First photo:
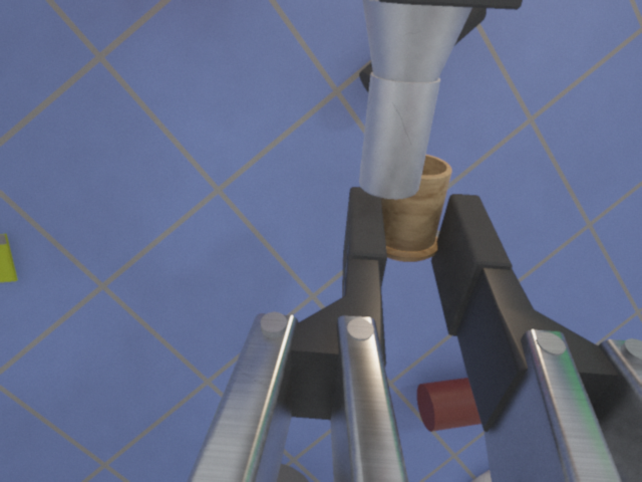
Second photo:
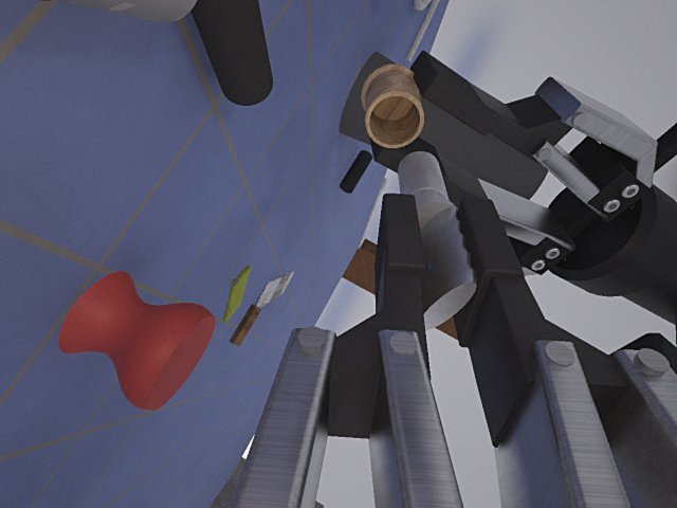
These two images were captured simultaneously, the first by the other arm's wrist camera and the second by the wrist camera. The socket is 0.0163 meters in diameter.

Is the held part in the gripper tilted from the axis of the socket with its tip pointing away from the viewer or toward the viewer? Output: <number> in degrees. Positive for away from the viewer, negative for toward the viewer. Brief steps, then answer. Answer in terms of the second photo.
Tip at (418, 169)
50 mm back along its center line: (436, 261)
If it were straight, that would be at (436, 261)
The difference has a component of 0.0 px toward the viewer
At about 2.96 px/mm, that's 0.0 / 2.96 = 0.0 mm
Its rear end leans asin(0.0 / 50) = 0° that way
Final answer: 0
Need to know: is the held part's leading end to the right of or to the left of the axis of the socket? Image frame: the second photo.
Right
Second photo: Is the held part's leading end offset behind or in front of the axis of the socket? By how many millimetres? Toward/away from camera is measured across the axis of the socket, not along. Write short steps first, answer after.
The second photo: tip at (418, 169), socket at (394, 121)
The first photo: tip at (388, 186), socket at (416, 163)
Let g be the gap along the axis, d the offset away from the second photo's camera, and s the offset to the right in the second photo
s ≈ 5.1 mm
In the second photo it looks 17.2 mm out along the axis: 0.37 g + 0.93 d - 0.04 s = 17.2
In the first photo it looks -6.2 mm out along the axis: 0.94 g - 0.29 d - 0.18 s = -6.2
Solving: g = 0.1 mm, d = 18.7 mm
Final answer: 18.7 mm behind
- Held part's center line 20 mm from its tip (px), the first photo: (401, 100)
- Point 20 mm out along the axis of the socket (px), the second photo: (398, 148)
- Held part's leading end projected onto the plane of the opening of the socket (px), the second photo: (418, 169)
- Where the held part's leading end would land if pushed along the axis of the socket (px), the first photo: (388, 187)
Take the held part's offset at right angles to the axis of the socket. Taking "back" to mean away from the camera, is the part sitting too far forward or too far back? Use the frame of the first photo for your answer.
too far forward
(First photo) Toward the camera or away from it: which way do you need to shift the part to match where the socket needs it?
Away
